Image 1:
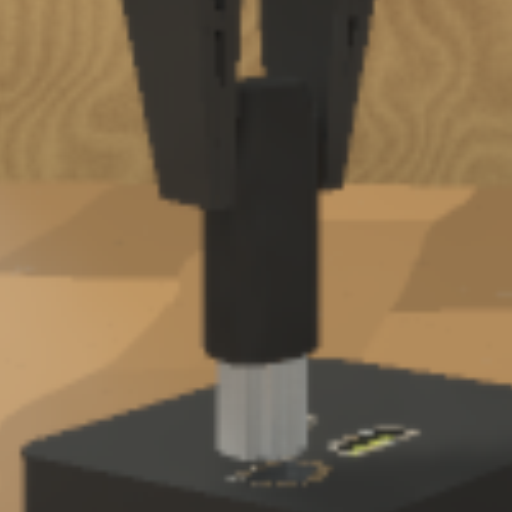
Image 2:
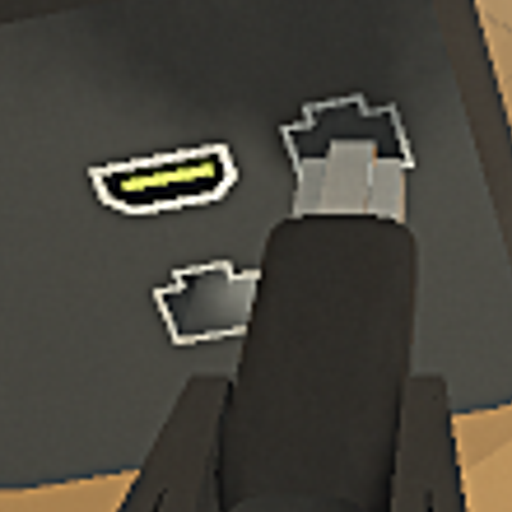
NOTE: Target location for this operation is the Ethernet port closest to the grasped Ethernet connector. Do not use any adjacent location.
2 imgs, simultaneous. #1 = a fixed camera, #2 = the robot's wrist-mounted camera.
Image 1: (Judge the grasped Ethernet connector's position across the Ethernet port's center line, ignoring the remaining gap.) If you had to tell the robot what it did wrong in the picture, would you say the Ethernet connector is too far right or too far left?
I'd say it's too far left.
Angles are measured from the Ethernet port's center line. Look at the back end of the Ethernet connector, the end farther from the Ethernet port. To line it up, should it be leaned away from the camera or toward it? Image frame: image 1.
Away
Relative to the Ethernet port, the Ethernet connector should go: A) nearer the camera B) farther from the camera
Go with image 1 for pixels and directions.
A
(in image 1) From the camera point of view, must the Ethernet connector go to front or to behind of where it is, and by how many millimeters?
To front, 1.6 mm
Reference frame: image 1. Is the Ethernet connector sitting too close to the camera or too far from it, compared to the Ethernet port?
Too far
